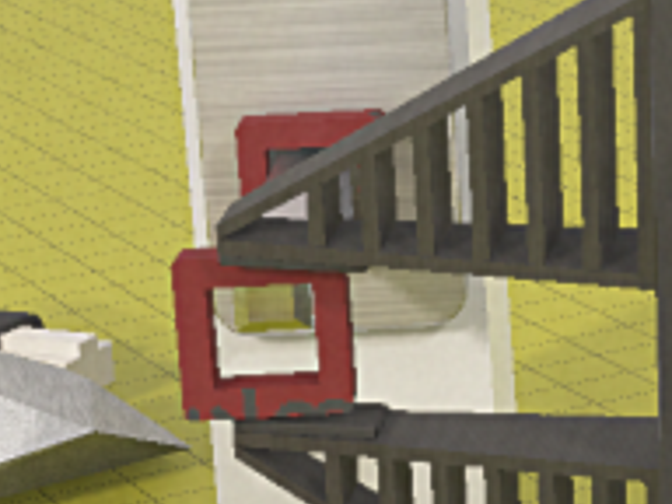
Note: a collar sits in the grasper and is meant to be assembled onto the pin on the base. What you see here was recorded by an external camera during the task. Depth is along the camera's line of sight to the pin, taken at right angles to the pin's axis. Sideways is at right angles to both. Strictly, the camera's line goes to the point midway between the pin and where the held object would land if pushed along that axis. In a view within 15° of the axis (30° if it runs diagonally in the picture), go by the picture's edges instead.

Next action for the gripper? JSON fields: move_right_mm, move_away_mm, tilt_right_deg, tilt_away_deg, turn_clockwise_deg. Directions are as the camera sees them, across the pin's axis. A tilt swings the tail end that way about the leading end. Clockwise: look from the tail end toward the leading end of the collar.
{"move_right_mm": -0.9, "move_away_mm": -0.6, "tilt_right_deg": 1, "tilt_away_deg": 0, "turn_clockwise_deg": 0}
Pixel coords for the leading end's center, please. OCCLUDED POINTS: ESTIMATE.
[268, 323]
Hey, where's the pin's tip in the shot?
[270, 298]
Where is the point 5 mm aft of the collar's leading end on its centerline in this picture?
[262, 336]
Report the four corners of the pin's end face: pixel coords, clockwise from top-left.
[245, 278], [291, 275], [294, 319], [248, 322]
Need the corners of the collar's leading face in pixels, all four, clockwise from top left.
[177, 248], [346, 239], [358, 398], [191, 407]
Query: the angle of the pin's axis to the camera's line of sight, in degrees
17°
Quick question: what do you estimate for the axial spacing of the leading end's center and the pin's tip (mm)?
7.0 mm
